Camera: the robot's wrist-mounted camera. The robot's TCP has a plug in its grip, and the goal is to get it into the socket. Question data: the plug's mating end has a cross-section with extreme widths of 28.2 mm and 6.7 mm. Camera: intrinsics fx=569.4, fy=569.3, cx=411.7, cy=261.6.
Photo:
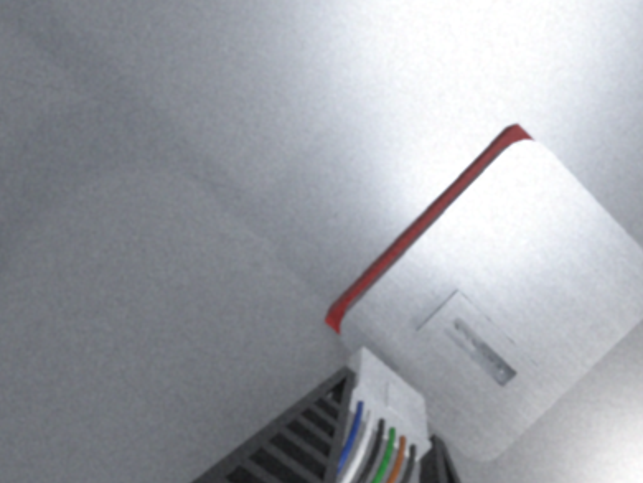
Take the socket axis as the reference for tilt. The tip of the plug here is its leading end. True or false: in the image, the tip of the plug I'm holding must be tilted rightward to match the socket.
False
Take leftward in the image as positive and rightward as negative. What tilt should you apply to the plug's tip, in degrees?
3°
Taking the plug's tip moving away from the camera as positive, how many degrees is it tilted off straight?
-11°
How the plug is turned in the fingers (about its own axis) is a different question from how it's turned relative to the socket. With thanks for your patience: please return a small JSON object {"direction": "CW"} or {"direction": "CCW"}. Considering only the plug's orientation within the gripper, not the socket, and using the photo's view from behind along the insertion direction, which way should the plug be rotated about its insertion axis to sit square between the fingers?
{"direction": "CCW"}
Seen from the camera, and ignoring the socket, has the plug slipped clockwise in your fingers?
Yes
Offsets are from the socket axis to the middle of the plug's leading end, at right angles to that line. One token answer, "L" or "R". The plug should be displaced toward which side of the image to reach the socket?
R
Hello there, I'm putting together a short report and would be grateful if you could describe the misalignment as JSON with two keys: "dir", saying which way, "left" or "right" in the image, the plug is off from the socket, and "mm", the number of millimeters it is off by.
{"dir": "left", "mm": 31.8}
